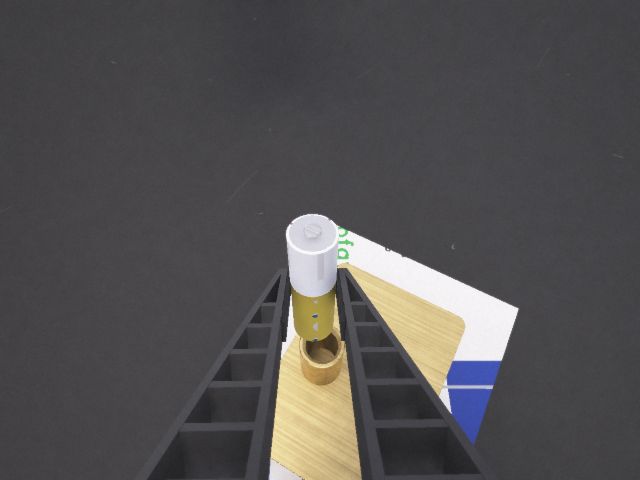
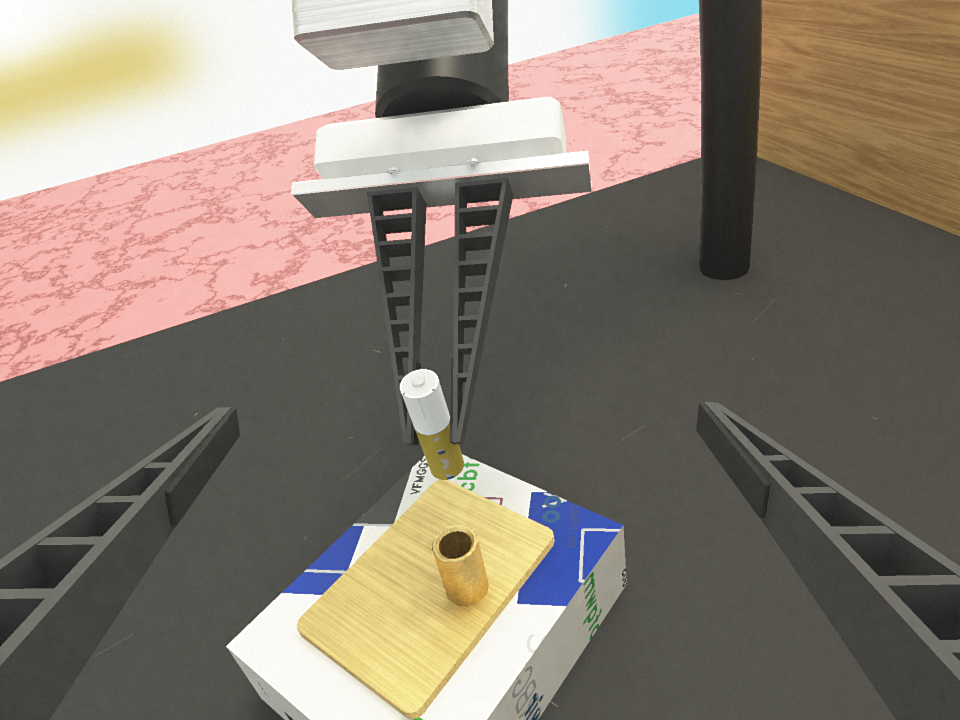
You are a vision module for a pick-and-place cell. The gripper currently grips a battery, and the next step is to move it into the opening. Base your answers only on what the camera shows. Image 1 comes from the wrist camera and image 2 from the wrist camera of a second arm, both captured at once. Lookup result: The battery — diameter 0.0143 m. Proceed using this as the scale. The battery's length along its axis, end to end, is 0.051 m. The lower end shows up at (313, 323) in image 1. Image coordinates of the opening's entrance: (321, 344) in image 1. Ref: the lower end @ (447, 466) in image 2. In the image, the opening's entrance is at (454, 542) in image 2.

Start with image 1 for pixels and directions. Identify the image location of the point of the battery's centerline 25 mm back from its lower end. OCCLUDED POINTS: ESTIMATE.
(313, 284)

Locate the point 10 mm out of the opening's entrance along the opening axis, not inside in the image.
(322, 336)

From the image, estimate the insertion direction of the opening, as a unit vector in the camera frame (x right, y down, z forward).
[-0.01, 0.53, 0.85]

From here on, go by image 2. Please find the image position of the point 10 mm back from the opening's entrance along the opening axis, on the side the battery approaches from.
(450, 527)

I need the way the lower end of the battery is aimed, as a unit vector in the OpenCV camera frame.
[0.17, 0.71, 0.68]

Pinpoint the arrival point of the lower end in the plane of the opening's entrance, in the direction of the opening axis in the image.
(464, 531)

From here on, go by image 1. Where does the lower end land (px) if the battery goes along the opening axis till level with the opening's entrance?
(314, 357)

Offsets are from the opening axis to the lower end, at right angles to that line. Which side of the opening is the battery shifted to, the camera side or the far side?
The camera side, 6.0 mm.

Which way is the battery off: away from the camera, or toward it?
toward

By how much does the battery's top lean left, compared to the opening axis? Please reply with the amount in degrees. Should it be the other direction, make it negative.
0.3

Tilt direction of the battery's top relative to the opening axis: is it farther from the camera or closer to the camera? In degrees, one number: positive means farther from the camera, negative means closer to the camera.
7.8

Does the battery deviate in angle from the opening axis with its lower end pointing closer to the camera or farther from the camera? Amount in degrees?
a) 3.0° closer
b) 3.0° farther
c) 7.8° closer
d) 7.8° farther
c

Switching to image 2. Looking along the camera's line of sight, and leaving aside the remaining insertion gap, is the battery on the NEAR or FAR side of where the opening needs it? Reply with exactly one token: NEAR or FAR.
FAR

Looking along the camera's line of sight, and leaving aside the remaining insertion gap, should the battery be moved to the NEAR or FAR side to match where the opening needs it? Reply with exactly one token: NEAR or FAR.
NEAR
